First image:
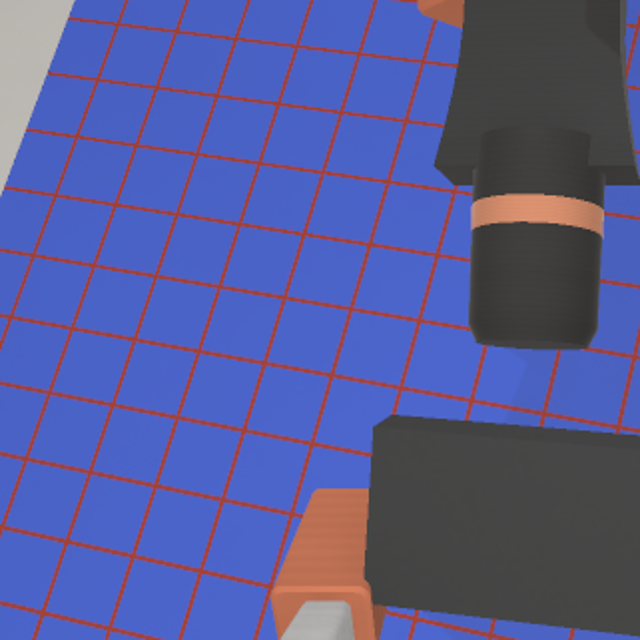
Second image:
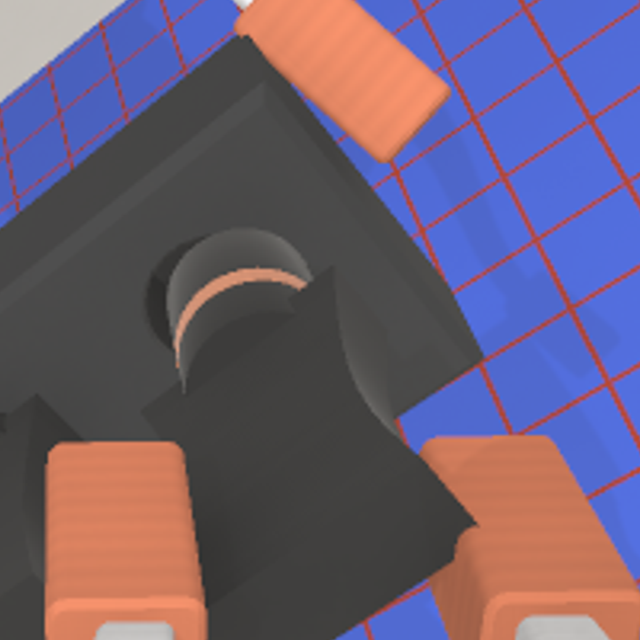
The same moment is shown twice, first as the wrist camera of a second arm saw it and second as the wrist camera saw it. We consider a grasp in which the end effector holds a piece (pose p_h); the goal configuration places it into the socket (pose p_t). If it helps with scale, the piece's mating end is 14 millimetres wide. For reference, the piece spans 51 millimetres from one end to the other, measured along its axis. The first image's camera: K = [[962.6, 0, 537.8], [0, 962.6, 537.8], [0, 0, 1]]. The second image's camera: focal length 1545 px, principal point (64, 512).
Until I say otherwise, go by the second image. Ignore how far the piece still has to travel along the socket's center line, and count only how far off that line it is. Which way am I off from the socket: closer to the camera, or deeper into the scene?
Closer to the camera.

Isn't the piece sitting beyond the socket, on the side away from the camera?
No

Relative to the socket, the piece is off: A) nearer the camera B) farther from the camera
A

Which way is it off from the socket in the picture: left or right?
Right

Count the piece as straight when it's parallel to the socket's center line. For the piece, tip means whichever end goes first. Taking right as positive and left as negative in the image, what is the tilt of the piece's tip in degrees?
-2°

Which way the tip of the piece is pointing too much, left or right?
It points too much to the left.
